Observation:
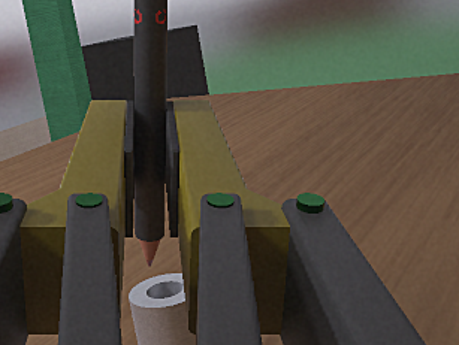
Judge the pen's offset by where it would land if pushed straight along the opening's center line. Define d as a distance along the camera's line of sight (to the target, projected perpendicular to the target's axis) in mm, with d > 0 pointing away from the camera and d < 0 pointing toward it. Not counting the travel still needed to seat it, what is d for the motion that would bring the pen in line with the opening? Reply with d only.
4

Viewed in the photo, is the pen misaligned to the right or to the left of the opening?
Left

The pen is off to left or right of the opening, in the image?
Left

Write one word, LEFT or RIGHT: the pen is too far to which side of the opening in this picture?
LEFT

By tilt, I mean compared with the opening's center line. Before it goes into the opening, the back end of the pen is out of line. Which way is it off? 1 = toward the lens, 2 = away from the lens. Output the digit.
1

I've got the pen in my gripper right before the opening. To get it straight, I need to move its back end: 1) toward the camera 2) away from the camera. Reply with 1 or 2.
2

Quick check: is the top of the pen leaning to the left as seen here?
No.
